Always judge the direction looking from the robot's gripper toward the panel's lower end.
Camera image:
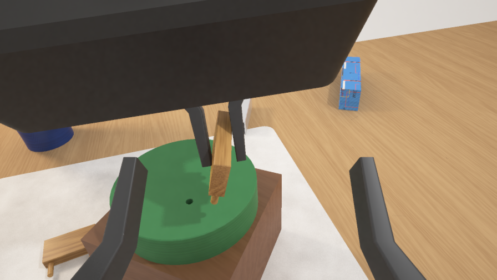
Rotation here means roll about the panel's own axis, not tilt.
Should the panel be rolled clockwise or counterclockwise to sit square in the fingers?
counterclockwise
